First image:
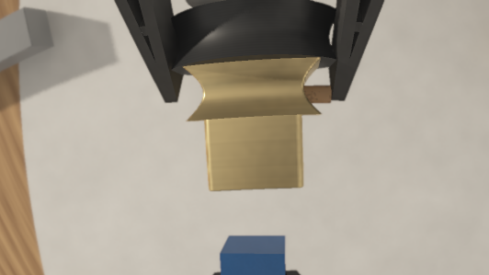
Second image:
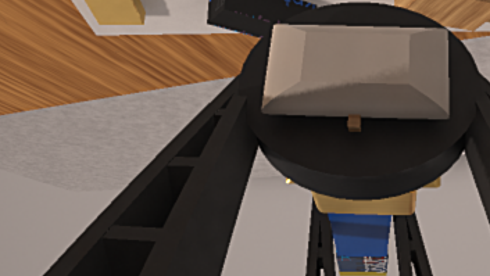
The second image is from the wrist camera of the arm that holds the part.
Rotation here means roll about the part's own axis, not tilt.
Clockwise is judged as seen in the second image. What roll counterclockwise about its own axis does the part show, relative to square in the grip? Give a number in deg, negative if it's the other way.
-3.3

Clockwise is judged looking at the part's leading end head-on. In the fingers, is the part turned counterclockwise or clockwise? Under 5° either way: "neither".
neither
